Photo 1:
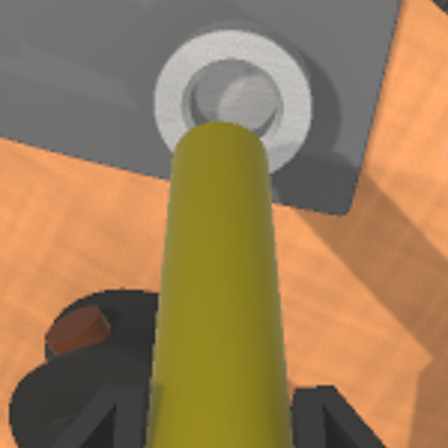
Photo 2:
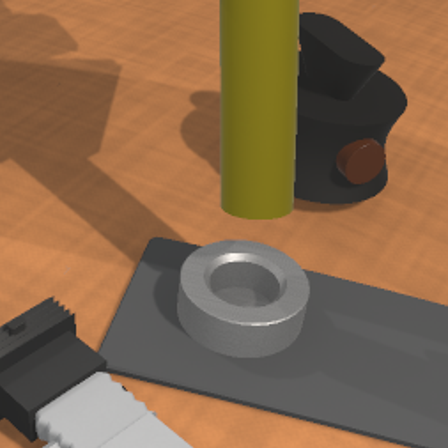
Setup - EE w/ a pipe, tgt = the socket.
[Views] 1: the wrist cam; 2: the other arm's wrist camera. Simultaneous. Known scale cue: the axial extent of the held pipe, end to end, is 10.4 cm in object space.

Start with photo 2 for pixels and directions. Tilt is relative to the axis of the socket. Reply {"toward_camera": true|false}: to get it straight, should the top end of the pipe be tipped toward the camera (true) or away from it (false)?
{"toward_camera": true}

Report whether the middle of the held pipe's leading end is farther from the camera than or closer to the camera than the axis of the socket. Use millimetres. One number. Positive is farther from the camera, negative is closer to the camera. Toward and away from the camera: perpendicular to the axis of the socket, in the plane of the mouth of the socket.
4.8

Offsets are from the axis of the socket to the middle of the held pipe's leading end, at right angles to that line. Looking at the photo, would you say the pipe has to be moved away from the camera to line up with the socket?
No

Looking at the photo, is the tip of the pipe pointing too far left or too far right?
It's pointing too far right.

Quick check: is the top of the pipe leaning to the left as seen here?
Yes.
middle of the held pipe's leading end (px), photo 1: [220, 161]
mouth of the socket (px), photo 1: [232, 108]
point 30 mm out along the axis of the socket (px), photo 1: [218, 152]
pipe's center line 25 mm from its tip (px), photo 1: [219, 240]
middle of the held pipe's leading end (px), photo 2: [256, 206]
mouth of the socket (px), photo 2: [245, 279]
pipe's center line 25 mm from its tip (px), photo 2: [258, 117]
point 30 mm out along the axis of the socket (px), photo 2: [259, 192]
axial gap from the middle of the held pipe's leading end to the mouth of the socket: 22.2 mm
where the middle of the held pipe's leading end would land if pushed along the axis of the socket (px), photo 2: [247, 268]
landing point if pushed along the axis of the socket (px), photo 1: [230, 128]
